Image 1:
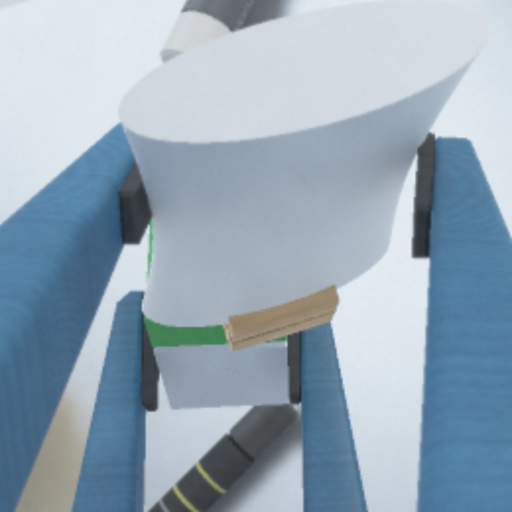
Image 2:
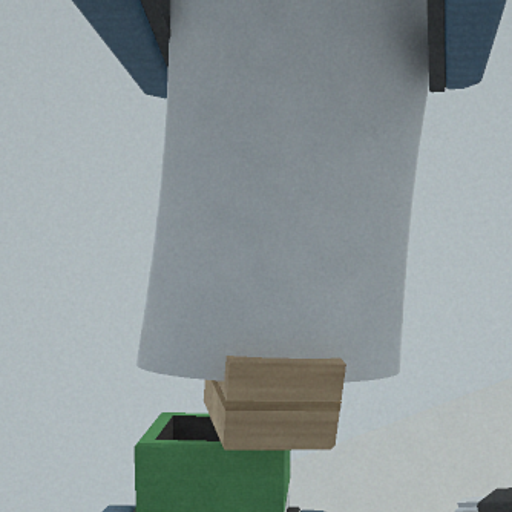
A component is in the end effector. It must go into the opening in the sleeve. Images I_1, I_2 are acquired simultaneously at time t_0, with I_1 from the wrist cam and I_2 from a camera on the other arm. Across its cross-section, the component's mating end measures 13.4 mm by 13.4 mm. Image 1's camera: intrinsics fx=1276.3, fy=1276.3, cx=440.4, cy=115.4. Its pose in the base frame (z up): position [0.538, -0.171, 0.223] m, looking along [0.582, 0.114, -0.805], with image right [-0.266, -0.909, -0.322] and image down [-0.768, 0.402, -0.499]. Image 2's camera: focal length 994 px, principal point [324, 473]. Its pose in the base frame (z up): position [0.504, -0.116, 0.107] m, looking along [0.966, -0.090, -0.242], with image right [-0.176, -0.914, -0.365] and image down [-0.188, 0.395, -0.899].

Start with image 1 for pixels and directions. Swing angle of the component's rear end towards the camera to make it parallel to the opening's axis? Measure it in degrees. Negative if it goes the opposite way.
-10
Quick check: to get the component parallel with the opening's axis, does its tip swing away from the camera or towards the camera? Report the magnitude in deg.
Towards, 10°
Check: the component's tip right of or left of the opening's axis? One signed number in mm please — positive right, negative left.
5.8
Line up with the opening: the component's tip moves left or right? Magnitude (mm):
Left, 5.8 mm
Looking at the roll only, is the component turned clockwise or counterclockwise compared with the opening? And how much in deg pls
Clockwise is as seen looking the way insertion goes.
Counterclockwise, 17°
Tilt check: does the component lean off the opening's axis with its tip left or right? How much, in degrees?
Left, 4°
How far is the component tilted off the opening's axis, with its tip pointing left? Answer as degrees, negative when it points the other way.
4
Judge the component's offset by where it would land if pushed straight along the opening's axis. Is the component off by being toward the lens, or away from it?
Toward the lens, 6.9 mm.
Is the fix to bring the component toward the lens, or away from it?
Away from the lens, 6.9 mm.
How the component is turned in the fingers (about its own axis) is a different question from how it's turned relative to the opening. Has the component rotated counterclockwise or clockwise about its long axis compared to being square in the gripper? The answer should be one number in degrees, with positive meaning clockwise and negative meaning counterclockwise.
-23
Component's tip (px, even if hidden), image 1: [266, 289]
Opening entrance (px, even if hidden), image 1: [216, 255]
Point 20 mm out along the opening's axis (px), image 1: [203, 179]
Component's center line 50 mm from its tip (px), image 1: [295, 145]
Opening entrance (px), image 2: [218, 428]
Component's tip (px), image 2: [266, 427]
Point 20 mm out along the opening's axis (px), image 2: [217, 268]
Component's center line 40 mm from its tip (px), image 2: [303, 75]
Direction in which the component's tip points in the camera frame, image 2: [-0.12, 0.89, 0.43]
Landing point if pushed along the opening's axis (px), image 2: [266, 441]
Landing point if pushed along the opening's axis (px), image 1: [266, 295]
